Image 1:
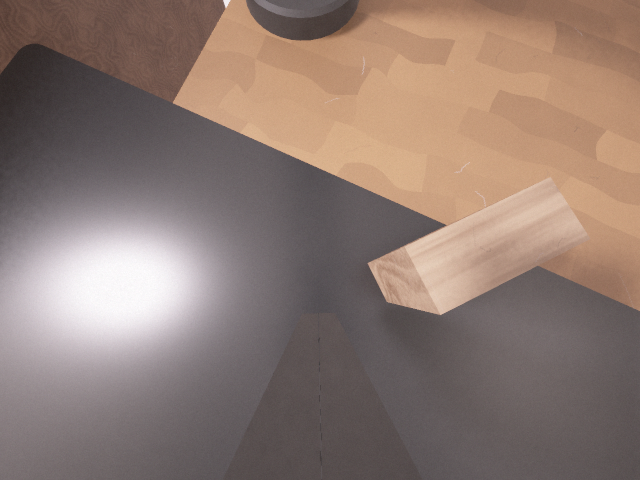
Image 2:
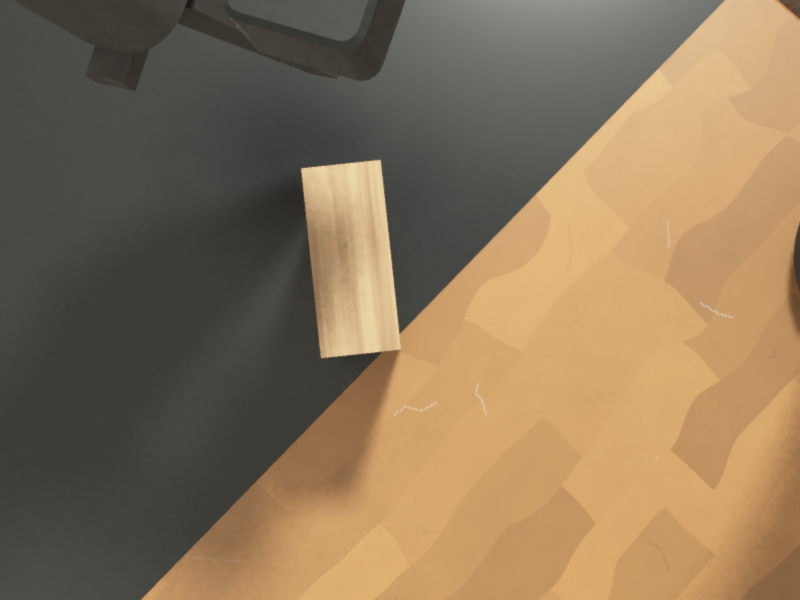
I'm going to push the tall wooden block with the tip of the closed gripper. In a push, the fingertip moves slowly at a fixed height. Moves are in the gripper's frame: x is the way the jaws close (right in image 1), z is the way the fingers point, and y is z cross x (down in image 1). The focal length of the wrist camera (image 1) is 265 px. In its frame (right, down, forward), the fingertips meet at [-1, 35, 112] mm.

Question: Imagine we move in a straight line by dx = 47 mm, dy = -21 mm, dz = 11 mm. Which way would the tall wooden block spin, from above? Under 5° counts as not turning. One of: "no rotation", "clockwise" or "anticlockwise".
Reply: no rotation
